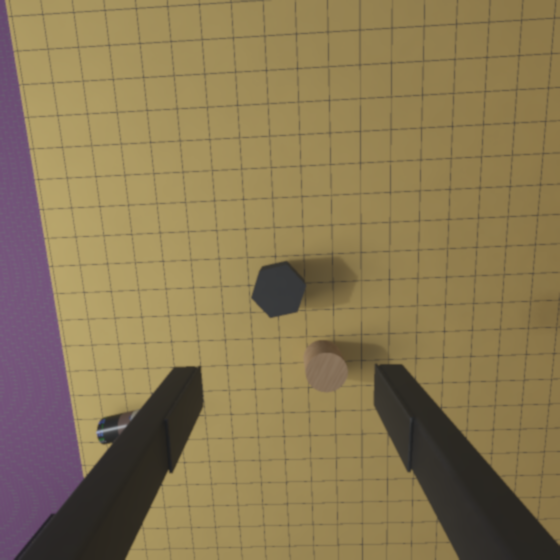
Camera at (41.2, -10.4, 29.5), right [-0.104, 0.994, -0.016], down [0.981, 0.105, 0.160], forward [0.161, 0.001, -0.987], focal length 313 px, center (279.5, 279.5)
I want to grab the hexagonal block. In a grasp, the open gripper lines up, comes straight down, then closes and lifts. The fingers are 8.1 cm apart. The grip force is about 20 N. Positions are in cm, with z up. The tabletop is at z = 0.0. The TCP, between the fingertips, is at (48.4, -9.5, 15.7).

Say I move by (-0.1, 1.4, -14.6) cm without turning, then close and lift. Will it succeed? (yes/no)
no

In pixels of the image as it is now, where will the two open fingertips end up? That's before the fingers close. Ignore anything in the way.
(258, 309) and (345, 307)
